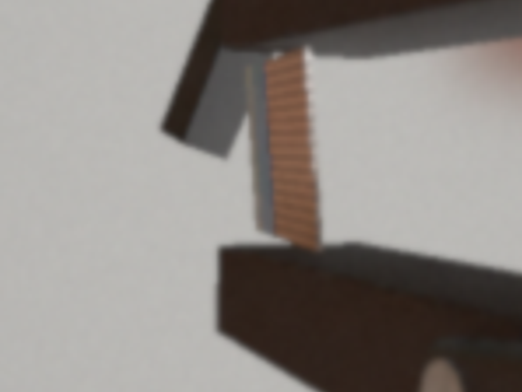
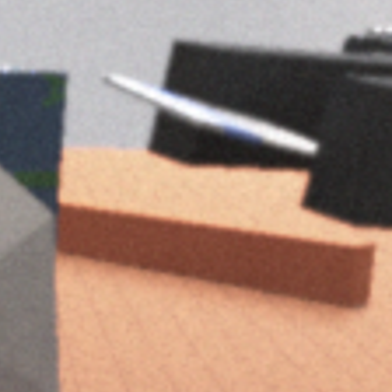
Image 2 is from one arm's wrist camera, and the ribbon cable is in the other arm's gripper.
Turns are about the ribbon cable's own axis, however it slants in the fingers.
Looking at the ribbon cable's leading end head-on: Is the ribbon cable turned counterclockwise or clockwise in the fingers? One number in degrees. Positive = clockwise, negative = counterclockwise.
5.1
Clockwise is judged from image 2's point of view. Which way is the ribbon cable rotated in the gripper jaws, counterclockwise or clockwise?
Clockwise
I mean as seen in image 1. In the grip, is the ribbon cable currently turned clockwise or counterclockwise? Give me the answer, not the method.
Counterclockwise
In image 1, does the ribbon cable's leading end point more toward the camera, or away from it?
Away
